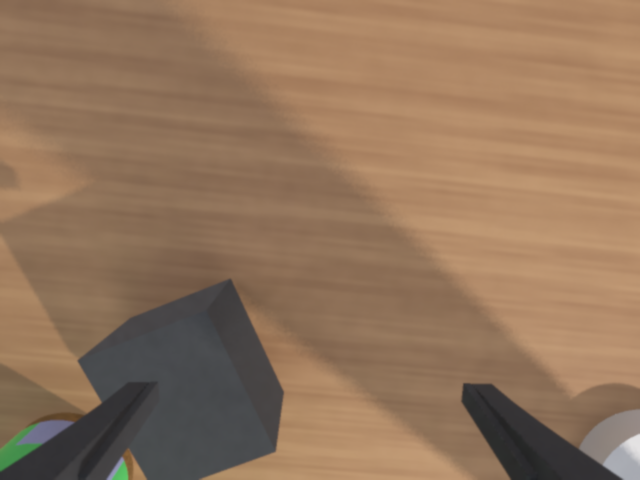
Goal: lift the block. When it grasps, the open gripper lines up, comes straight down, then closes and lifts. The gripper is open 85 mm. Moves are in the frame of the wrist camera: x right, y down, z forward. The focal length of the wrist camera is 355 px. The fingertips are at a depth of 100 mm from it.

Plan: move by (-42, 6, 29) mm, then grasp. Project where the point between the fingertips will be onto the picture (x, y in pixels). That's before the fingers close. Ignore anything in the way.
(199, 374)

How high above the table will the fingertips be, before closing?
19 mm

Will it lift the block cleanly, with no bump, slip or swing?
Yes.
